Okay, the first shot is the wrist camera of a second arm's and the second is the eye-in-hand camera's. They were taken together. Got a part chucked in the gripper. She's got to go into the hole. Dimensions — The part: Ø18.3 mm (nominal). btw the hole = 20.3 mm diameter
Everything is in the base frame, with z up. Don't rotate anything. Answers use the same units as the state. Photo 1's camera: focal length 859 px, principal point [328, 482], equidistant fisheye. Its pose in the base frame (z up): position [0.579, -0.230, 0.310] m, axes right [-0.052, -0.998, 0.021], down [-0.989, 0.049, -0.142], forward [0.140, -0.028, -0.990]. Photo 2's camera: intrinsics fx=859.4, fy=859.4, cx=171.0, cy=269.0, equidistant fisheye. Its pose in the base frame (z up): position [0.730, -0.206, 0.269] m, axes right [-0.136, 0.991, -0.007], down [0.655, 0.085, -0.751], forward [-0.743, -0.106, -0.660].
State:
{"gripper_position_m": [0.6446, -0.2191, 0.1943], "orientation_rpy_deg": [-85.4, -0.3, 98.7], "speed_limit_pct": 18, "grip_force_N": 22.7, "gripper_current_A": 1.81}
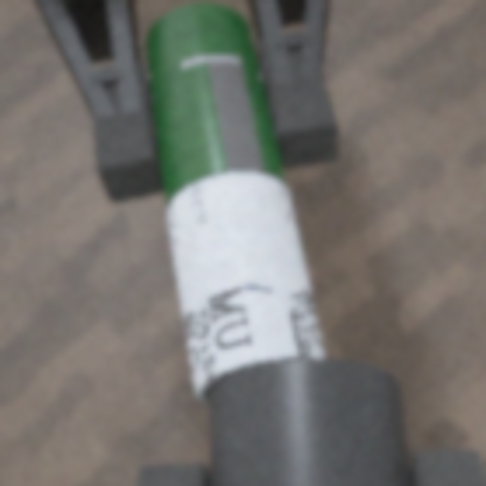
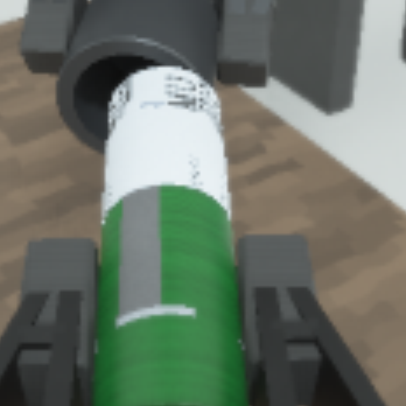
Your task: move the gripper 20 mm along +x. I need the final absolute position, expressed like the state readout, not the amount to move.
[0.6646, -0.2191, 0.1943]
